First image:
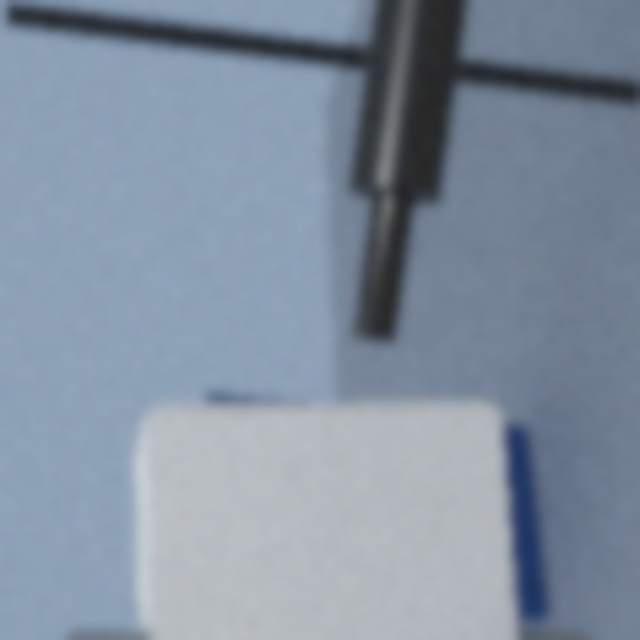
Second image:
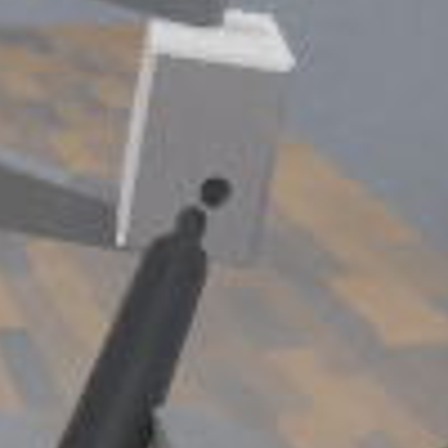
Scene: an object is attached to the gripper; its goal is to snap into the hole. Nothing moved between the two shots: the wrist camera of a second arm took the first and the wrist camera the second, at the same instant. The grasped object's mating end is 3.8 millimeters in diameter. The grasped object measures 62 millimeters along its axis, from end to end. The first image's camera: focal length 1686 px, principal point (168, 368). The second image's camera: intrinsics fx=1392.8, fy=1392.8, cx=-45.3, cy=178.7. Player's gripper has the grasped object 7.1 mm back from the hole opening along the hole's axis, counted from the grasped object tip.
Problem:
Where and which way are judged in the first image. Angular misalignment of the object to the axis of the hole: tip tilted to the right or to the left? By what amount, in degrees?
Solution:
Left, 11°
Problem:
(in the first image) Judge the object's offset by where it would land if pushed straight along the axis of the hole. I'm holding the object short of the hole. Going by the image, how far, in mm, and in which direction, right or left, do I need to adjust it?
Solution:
2 mm, left
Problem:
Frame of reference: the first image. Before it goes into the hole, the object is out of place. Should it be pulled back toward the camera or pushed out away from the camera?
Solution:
Pushed out
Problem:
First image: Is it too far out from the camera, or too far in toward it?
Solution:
Too far in toward the camera, 2 mm.
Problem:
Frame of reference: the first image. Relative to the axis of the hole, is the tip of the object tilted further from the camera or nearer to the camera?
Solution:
Further
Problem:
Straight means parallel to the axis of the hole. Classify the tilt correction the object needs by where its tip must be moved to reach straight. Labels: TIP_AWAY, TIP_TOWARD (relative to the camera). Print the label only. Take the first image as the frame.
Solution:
TIP_TOWARD
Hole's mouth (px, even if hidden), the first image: (350, 428)
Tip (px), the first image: (373, 340)
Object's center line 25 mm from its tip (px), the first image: (414, 55)
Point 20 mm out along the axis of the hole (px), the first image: (339, 207)
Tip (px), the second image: (193, 219)
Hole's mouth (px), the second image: (215, 193)
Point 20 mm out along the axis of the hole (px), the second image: (222, 241)
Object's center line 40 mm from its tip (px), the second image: (127, 385)
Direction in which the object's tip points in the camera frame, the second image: [0.31, -0.40, 0.86]
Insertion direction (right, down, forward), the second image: [0.14, -0.27, 0.95]
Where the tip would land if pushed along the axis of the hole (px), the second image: (191, 203)
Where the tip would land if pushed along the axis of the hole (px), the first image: (378, 421)
